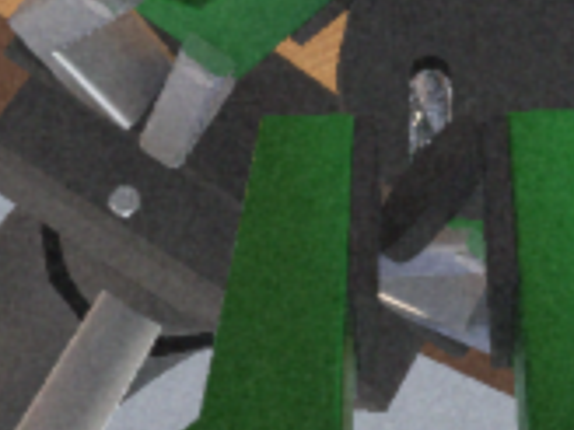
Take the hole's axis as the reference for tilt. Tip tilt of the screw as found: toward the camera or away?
As found, the tip is tilted 11° toward the camera.
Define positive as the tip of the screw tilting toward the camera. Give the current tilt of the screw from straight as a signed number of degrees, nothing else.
11
